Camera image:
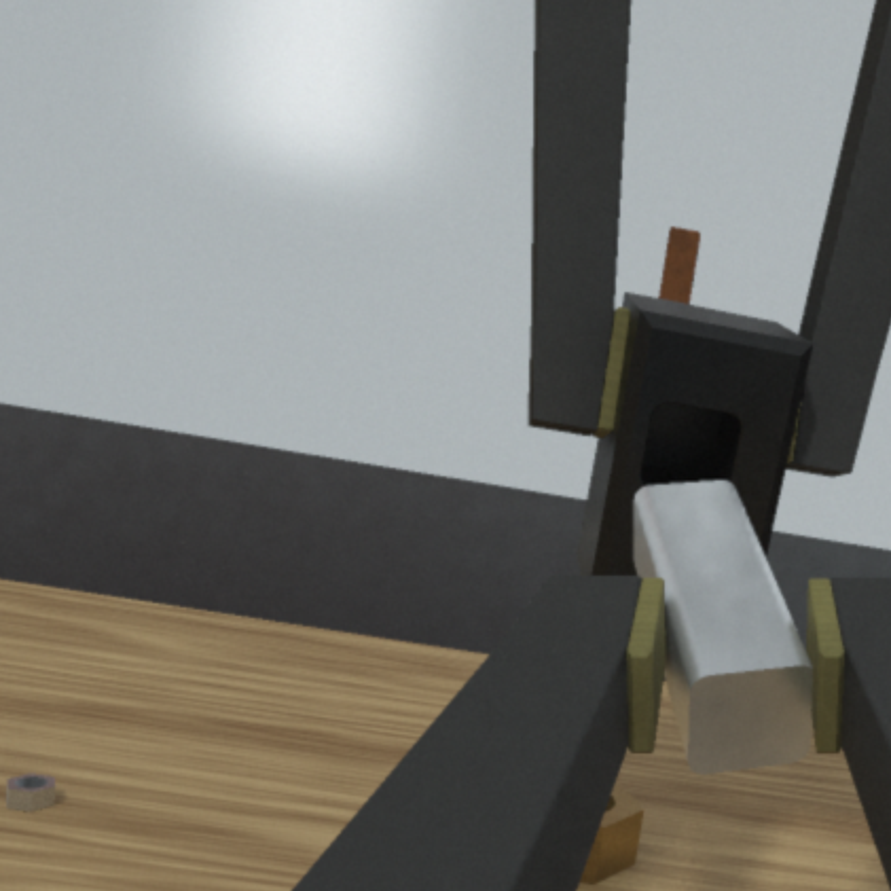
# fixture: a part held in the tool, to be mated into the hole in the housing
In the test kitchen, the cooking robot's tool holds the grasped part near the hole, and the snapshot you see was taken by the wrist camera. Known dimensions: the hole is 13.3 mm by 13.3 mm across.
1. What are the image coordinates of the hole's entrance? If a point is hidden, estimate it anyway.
(691, 452)
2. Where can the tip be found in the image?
(685, 527)
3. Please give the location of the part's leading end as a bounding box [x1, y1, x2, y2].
[634, 479, 736, 574]
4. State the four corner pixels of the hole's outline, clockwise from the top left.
(655, 400), (744, 416), (726, 503), (638, 489)
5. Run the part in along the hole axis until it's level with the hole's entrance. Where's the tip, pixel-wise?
(659, 472)
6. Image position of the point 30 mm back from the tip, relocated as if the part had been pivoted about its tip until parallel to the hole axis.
(723, 609)
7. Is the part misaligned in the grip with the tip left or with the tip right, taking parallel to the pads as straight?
Left
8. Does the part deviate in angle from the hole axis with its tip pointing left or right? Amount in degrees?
Left, 3°
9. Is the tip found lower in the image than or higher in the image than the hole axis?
Lower
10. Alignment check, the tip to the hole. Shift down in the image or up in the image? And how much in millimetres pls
Up, 2.7 mm
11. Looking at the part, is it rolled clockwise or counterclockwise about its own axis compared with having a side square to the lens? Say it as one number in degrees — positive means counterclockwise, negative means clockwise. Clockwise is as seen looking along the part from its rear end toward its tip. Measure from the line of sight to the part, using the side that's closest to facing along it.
-17
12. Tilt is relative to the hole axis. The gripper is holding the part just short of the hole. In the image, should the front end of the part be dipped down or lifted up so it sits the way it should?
down
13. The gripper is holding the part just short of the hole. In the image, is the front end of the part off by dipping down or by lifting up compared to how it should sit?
up
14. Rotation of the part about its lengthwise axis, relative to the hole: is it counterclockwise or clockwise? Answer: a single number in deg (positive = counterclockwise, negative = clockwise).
12
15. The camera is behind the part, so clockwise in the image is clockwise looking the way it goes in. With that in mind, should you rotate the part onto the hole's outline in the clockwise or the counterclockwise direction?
Rotate it in the clockwise direction.
